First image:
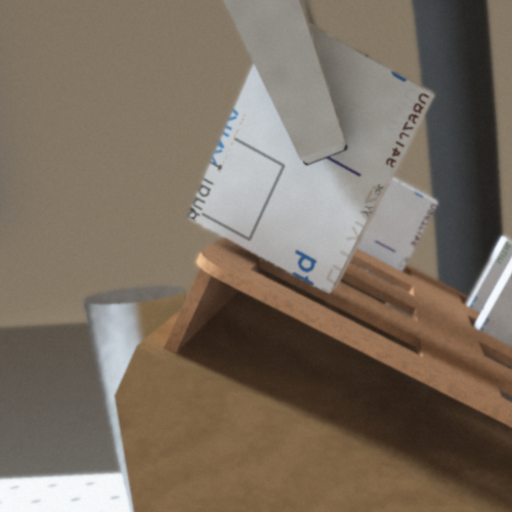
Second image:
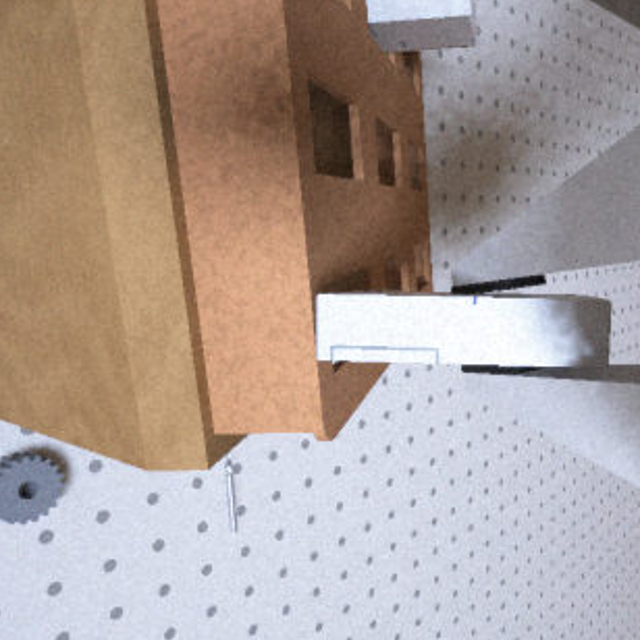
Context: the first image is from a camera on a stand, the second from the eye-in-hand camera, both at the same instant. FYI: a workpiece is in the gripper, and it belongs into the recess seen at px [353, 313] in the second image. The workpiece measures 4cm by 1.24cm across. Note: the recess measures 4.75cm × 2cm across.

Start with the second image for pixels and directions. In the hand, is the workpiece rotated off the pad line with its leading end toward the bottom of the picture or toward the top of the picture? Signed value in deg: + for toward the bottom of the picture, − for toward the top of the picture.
-9
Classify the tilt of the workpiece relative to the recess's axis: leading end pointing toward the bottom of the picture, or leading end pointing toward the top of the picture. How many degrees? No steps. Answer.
3° up
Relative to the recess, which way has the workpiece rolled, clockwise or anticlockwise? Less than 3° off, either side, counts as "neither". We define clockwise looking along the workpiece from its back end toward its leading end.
Clockwise
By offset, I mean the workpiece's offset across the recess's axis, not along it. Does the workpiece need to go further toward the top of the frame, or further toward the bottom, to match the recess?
Further toward the top
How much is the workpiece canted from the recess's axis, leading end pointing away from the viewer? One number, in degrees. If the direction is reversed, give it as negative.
-1
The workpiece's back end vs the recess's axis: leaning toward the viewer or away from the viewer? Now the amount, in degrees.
1° away
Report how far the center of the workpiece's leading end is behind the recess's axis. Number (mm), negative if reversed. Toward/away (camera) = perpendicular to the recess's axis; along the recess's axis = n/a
-23.3
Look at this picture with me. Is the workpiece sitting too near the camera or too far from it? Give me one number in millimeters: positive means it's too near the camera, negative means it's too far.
+23.3 mm
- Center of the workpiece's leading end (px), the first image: [264, 253]
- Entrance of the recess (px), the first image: [340, 306]
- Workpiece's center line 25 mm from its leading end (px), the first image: [306, 164]
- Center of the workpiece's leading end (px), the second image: [341, 320]
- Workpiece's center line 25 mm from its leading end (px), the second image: [456, 323]
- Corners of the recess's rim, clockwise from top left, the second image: [325, 284], [369, 265], [374, 334], [333, 374]
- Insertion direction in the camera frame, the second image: [-0.99, 0.03, 0.10]
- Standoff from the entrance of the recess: 2.8 mm
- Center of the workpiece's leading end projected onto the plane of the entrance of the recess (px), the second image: [329, 321]
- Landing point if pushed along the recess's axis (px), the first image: [259, 263]
